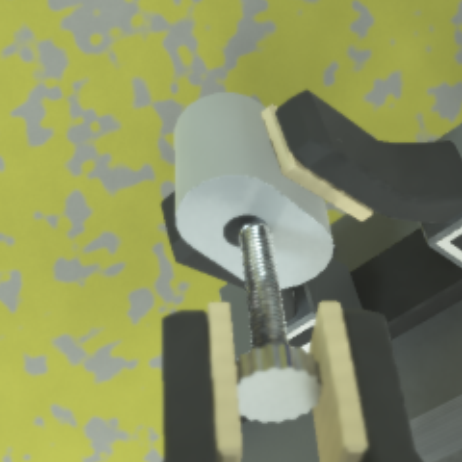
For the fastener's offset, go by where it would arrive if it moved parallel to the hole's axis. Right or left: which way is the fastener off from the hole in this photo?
It's off to the right.
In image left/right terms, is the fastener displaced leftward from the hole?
No
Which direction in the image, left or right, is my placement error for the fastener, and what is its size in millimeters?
Right, 1.1 mm
